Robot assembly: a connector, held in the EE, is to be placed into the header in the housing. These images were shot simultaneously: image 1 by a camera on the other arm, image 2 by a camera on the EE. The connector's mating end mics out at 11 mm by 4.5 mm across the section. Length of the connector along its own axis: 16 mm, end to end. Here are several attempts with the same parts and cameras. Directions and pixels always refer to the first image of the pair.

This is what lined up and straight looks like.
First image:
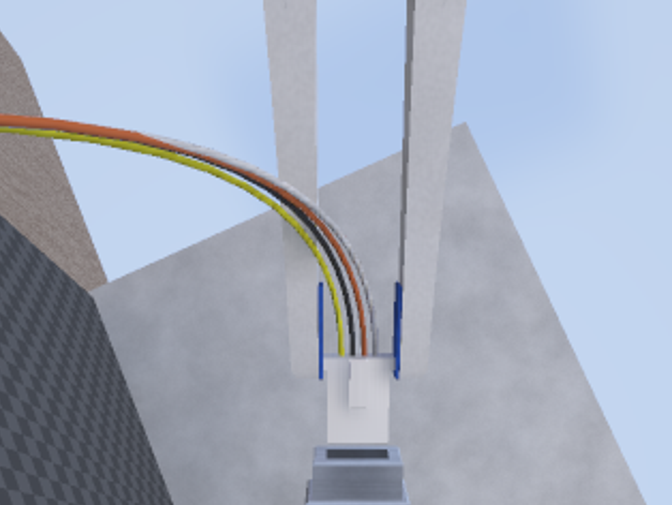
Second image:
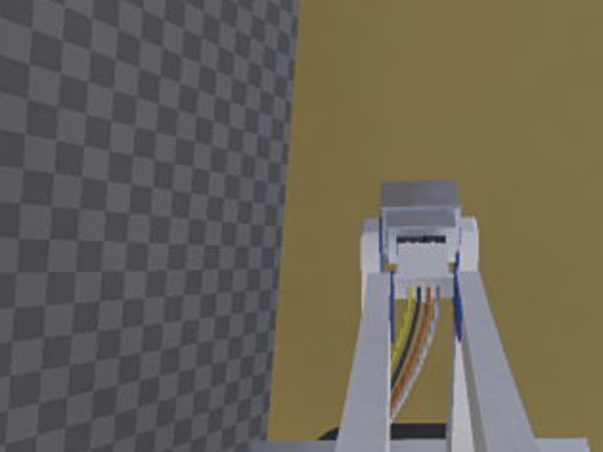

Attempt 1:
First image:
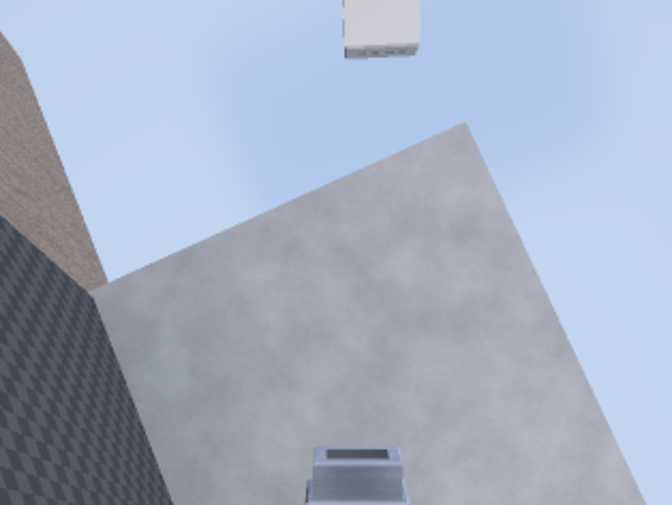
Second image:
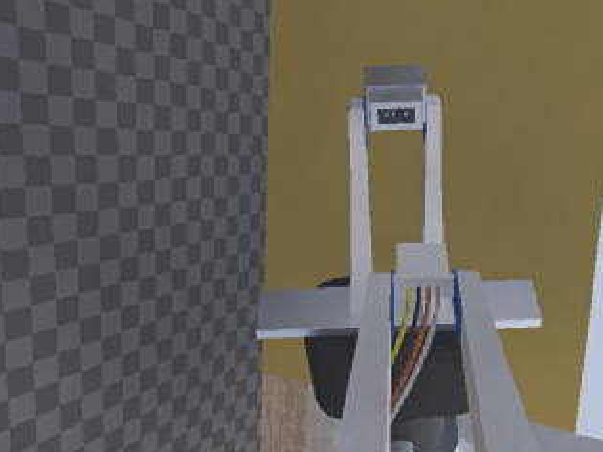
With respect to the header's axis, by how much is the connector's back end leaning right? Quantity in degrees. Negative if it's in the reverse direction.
-3
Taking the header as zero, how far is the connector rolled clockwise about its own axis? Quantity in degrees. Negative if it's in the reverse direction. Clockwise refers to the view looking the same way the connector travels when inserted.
0
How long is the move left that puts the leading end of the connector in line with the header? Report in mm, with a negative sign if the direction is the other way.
2.9
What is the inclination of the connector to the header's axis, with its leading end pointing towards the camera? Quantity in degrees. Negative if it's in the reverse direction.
9
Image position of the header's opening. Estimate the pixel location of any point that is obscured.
(357, 454)

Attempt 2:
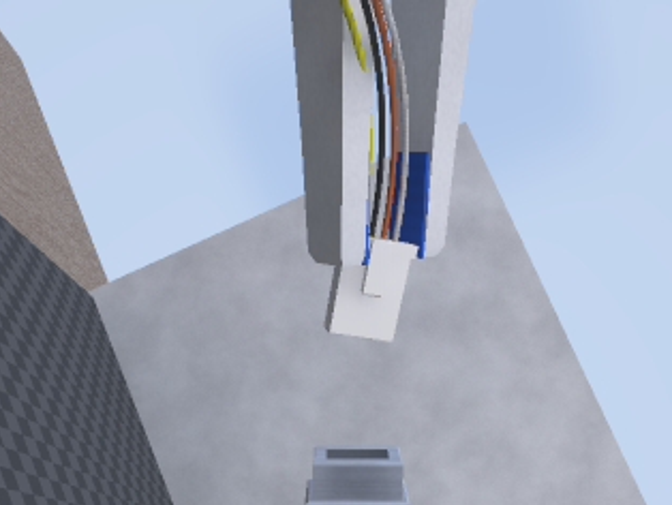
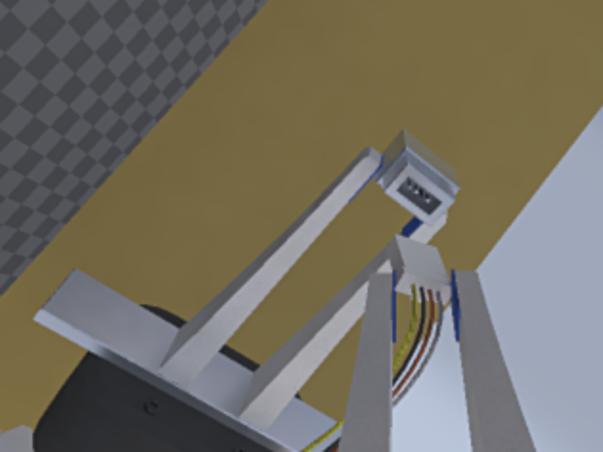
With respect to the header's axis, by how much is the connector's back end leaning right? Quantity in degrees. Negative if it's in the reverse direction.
11
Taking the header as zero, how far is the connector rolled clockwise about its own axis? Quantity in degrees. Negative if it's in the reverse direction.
-14
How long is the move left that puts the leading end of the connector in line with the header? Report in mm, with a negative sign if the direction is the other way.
-0.2
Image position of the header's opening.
(357, 454)

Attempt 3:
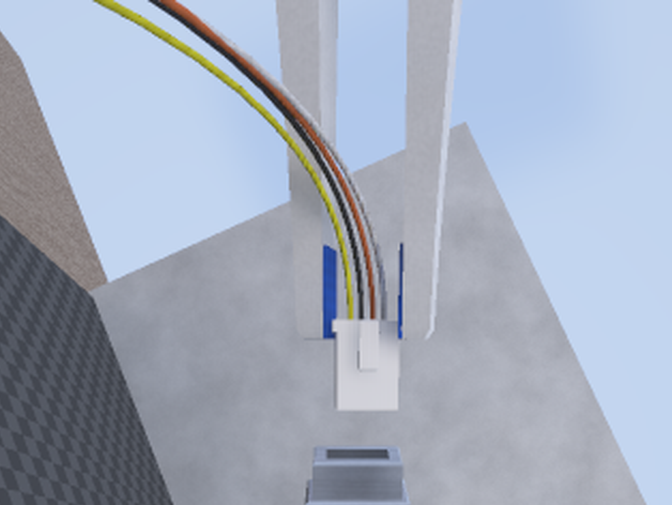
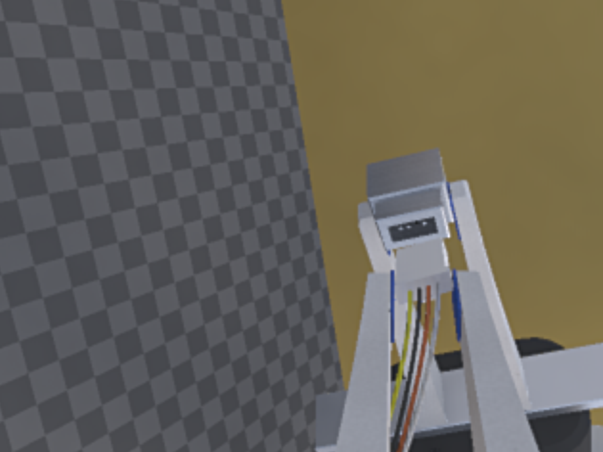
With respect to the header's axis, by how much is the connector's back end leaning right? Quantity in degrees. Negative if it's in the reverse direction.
0
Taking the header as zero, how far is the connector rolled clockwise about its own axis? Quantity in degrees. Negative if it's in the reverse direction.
-4
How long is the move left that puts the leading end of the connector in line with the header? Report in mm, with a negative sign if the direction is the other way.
1.5
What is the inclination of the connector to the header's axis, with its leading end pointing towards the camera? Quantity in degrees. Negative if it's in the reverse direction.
11
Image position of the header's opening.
(357, 454)
